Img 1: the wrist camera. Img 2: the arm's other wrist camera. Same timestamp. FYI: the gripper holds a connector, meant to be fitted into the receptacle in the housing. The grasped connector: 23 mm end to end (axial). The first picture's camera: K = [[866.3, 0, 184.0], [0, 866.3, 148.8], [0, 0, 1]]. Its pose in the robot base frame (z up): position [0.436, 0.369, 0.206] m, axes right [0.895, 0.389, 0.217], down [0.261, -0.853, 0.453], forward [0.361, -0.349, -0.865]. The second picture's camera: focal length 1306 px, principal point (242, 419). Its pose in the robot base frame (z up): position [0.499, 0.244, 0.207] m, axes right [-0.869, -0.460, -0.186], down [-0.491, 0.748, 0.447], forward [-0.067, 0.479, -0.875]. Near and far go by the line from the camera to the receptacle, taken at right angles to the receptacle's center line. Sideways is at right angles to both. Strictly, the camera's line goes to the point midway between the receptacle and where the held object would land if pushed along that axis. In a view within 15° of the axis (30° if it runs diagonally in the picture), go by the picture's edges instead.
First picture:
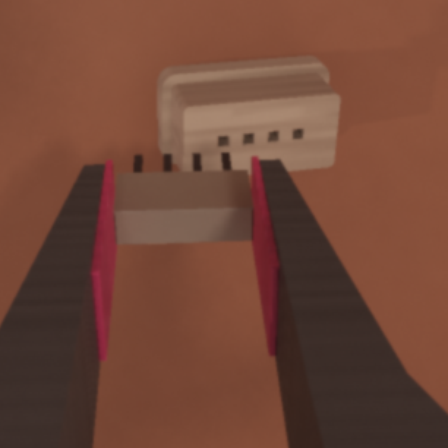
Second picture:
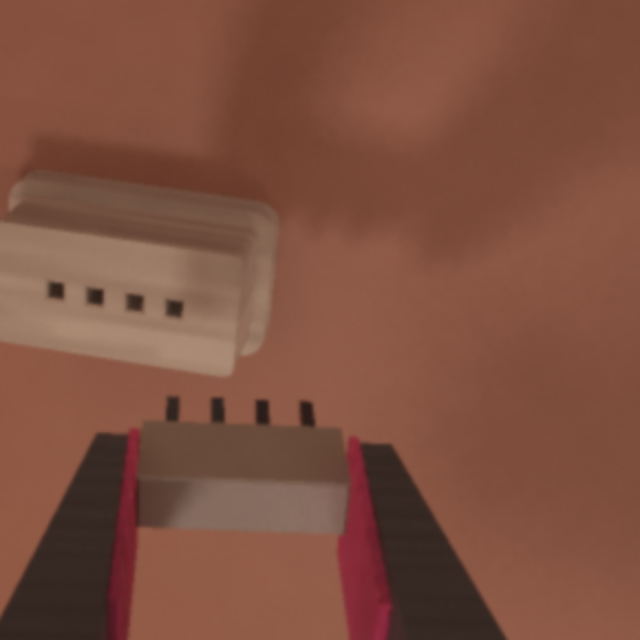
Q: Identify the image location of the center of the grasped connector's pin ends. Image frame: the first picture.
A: (182, 157)

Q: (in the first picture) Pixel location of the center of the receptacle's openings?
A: (261, 138)

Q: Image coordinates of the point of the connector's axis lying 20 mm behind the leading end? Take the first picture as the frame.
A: (183, 218)

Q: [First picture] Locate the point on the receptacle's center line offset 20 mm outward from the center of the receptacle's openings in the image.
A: (295, 188)

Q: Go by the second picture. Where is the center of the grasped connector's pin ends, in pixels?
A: (239, 404)

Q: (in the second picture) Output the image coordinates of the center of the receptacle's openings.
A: (113, 300)

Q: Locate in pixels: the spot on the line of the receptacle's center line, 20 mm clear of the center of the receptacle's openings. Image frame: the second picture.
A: (64, 366)

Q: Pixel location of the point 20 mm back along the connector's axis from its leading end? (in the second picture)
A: (242, 493)

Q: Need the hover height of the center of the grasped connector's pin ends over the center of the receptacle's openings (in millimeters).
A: 13 mm

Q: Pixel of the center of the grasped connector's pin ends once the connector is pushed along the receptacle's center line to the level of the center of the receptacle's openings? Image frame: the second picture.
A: (259, 357)

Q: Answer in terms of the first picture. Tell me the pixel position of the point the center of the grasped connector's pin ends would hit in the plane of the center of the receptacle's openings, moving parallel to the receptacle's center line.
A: (167, 125)

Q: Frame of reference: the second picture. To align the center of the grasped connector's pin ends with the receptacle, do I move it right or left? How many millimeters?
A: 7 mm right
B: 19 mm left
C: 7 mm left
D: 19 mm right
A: B

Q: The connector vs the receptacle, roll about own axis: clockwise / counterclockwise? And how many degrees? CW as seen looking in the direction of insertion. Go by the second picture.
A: Counterclockwise, 2°

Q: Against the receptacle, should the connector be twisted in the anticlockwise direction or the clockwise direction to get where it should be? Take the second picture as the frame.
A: clockwise

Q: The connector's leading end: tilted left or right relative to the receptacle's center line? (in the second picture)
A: Left

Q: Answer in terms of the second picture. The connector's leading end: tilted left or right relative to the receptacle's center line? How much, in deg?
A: Left, 11°

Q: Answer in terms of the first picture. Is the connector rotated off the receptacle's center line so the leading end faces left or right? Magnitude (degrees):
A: Right, 10°

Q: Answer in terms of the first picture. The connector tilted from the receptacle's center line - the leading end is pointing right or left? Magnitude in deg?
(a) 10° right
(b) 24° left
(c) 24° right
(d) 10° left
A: a

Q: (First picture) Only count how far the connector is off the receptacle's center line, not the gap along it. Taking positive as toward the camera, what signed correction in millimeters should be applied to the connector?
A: -13 mm
